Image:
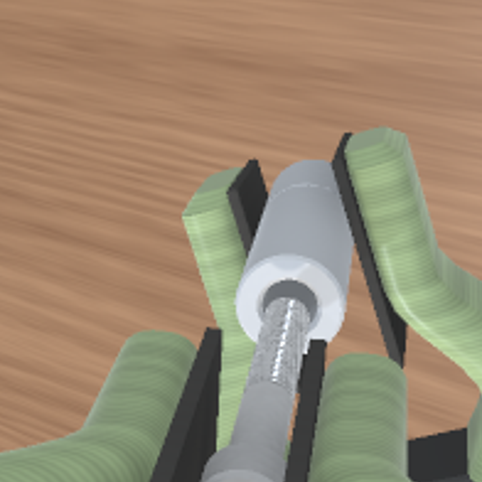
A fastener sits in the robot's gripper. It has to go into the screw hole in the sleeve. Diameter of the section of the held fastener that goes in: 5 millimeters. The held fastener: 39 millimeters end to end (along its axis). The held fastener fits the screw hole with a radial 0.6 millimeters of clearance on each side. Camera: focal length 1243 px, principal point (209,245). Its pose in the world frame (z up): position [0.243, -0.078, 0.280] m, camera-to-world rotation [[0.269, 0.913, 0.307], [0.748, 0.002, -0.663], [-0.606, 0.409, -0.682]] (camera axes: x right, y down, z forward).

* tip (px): (287,317)
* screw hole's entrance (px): (289,307)
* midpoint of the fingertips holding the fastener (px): (260,424)
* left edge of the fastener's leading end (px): (265,311)
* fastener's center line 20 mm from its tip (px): (266,404)
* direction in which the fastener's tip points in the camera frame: [0.15, -0.36, 0.92]
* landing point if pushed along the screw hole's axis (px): (289,307)
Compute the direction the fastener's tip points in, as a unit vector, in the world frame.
[0.00, -0.50, -0.87]
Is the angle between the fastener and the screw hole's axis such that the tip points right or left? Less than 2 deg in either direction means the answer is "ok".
ok
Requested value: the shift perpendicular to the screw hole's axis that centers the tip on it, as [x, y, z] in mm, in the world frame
[0.0, 0.0, 0.0]
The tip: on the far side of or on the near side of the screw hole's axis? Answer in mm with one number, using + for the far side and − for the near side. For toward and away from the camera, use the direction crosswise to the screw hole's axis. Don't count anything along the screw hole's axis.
0.0
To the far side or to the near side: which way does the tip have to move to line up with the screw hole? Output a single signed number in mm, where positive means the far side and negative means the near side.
0.0
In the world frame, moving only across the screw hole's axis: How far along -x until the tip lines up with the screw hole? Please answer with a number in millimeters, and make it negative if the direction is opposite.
0.0
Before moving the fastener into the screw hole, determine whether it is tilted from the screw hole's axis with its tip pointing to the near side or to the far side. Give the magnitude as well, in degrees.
0 deg
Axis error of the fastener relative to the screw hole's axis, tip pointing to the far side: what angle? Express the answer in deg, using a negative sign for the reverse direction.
0
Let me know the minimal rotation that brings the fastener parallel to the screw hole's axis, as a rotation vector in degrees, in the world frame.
[0, 0, 0]
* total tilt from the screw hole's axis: 0 deg
